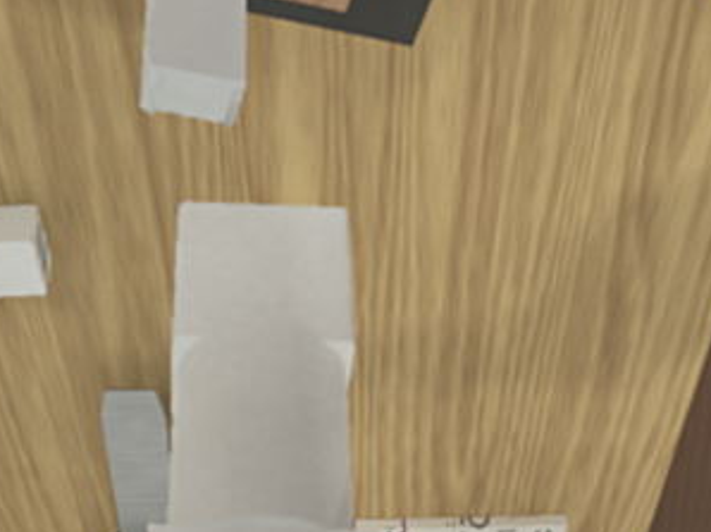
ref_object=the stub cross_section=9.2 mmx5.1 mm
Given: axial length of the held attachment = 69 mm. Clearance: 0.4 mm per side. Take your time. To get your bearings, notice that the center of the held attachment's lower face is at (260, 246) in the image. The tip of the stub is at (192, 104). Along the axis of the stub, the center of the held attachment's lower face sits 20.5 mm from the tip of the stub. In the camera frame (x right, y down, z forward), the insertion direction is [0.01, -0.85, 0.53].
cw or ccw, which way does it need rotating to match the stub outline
cw

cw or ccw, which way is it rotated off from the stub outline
ccw

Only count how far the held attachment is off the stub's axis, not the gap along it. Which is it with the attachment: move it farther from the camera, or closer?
Move it farther from the camera, 2.3 mm.

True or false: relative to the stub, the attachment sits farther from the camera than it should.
False

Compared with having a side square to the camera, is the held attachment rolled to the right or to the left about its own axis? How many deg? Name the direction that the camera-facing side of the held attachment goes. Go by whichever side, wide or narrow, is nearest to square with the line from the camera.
Right, 3.2 deg
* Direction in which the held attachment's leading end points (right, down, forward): [0.01, -0.84, 0.55]
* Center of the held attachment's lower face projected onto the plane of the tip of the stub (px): (260, 85)
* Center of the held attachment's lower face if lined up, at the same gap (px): (186, 264)
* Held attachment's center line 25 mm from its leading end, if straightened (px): (261, 488)
